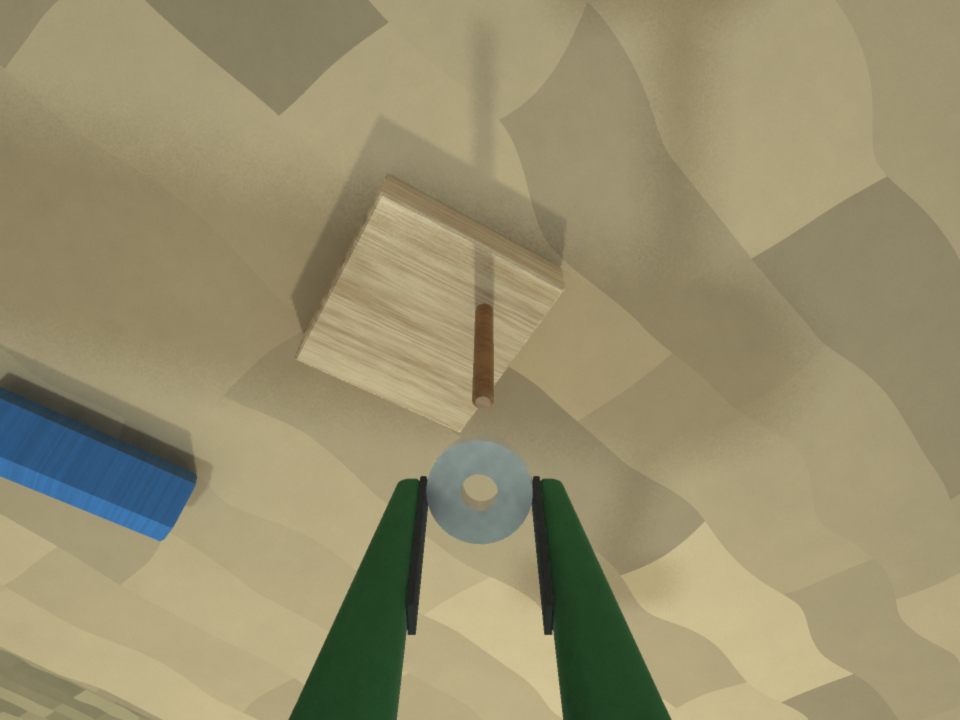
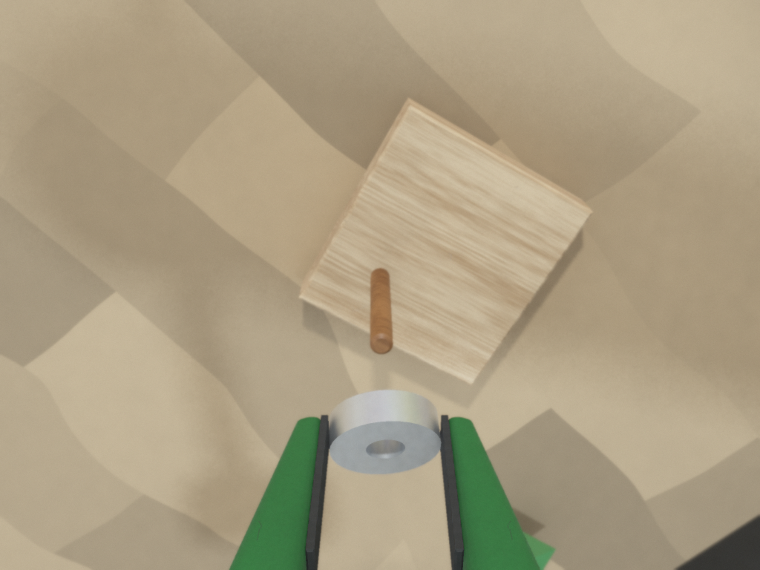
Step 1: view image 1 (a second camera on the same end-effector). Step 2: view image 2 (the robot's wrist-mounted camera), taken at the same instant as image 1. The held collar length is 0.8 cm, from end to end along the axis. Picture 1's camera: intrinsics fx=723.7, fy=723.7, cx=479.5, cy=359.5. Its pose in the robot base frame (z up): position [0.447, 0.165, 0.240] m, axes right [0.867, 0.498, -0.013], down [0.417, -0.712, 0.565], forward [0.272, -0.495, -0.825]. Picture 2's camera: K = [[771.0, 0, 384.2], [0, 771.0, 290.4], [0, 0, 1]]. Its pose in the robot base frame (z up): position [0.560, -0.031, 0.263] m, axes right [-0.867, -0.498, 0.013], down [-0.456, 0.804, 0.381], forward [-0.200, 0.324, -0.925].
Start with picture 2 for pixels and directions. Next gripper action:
Swing the held collar's rear end 2.8 degrees to the left and 28.6 degrees toward the viewer, pivoting on its leading end. Move the held collar 1.5 mm toward the viewer. Then slide it straight on.
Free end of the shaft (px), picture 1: (482, 402)
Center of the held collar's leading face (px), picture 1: (481, 483)
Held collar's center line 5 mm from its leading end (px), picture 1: (480, 489)
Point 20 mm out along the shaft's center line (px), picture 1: (482, 447)
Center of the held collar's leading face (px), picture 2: (383, 417)
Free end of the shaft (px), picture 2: (381, 345)
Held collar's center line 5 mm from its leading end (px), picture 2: (384, 436)
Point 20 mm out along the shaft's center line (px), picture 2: (382, 380)
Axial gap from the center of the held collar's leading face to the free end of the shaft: 35.3 mm
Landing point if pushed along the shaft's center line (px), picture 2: (381, 350)
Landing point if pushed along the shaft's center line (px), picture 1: (482, 398)
